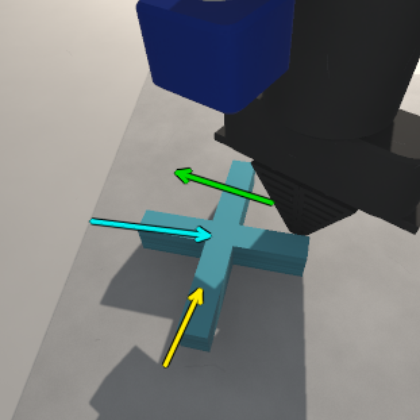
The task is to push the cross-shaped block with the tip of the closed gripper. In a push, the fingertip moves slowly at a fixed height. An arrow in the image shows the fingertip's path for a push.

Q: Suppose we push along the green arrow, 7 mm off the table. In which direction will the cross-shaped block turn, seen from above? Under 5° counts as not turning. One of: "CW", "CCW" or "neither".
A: CCW
